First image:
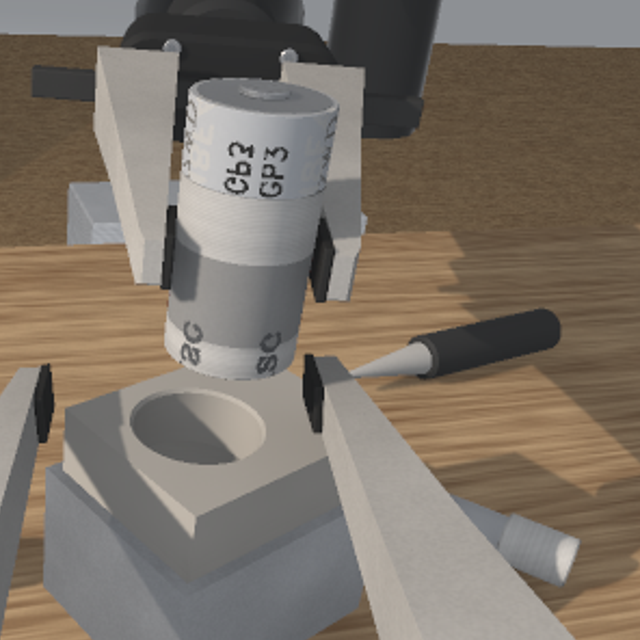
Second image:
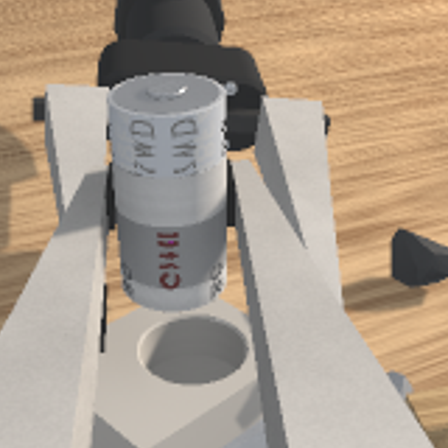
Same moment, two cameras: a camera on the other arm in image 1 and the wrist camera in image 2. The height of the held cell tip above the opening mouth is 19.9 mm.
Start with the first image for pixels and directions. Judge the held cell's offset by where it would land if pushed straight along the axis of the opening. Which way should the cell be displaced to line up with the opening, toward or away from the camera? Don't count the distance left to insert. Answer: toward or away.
away
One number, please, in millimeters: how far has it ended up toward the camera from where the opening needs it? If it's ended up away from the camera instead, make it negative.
+1.6 mm
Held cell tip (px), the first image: (228, 348)
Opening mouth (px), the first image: (197, 424)
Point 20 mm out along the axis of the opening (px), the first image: (207, 341)
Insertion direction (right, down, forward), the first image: [-0.07, 0.86, 0.50]
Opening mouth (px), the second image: (192, 347)
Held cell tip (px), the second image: (174, 281)
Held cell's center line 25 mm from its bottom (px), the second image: (170, 192)
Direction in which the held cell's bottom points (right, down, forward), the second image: [0.06, 0.89, 0.45]
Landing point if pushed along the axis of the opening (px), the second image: (176, 343)
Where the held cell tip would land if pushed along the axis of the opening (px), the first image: (217, 430)
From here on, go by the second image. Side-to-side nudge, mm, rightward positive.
4.2 mm
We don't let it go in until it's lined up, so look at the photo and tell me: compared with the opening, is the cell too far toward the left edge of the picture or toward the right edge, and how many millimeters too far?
Toward the left edge, 4.2 mm
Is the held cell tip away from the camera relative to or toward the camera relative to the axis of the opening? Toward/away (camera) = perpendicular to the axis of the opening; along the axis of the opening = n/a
Away
